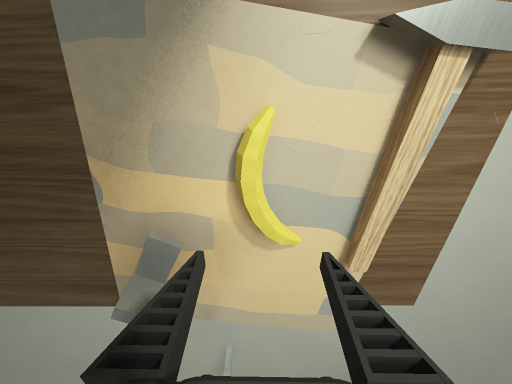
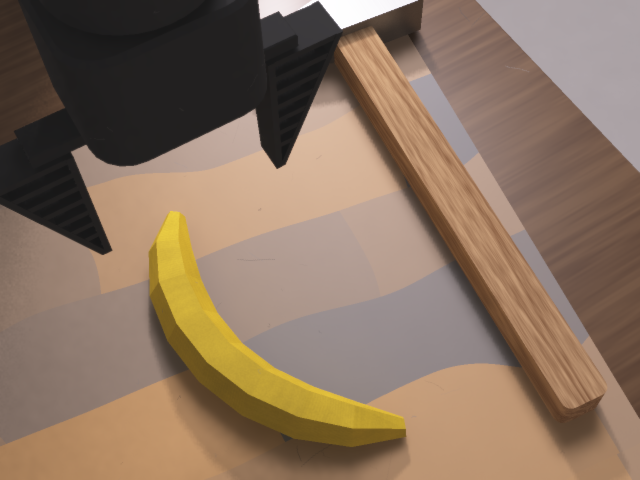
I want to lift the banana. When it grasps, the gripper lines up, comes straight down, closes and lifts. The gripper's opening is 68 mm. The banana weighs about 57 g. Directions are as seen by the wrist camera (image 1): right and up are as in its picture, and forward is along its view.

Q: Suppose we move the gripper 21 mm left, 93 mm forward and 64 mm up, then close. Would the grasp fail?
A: No.

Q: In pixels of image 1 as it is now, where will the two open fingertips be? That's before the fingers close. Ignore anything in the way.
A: (204, 167) and (273, 167)

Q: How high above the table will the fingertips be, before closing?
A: 6 mm

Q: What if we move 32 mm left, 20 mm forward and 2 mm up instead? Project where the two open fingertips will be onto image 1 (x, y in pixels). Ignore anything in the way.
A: (163, 247) and (264, 248)

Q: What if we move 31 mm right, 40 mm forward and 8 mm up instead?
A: (257, 232) and (346, 233)

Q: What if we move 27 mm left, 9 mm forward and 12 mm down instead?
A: (165, 272) and (273, 274)

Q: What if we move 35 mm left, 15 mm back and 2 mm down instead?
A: (130, 270) and (260, 272)

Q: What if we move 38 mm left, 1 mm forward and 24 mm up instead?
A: (141, 217) and (256, 218)

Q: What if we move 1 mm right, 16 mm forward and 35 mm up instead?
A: (211, 198) and (315, 198)

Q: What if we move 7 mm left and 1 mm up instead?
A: (192, 256) and (308, 258)

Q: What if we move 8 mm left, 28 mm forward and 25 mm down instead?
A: (202, 282) and (298, 283)
